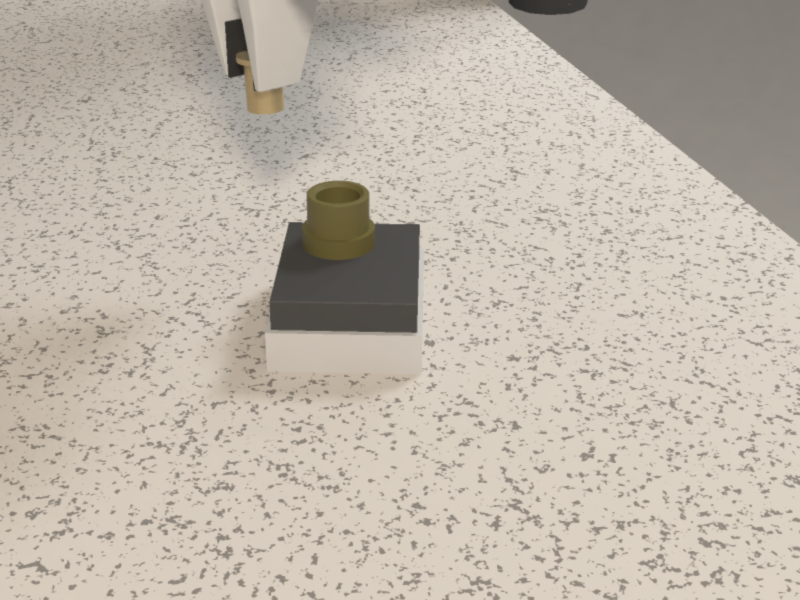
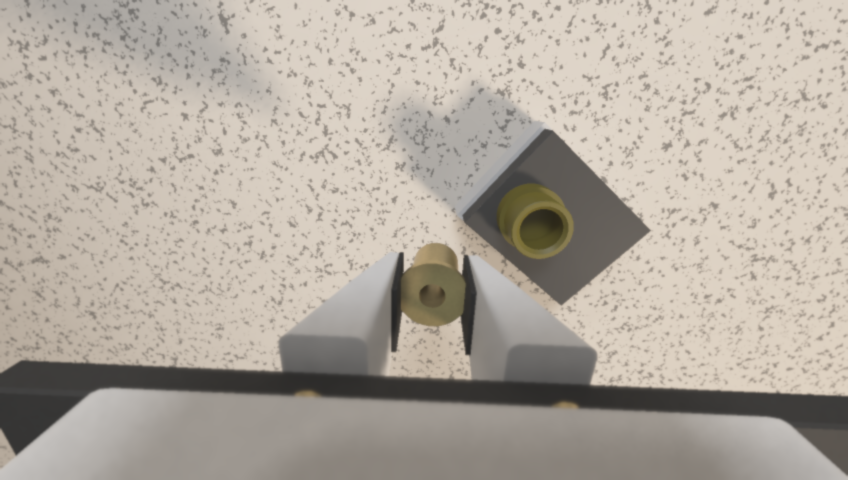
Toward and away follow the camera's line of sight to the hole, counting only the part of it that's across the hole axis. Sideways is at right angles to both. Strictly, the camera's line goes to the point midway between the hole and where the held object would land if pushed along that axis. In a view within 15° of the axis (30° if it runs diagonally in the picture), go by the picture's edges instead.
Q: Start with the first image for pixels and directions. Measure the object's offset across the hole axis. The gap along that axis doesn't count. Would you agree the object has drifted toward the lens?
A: No
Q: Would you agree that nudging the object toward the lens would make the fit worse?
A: No
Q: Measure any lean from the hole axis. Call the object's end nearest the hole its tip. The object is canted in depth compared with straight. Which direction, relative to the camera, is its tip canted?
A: Toward the camera
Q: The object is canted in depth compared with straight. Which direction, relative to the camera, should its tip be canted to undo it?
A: Away from the camera
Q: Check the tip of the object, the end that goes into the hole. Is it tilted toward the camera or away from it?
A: Toward the camera
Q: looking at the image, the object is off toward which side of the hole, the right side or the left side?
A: the left side
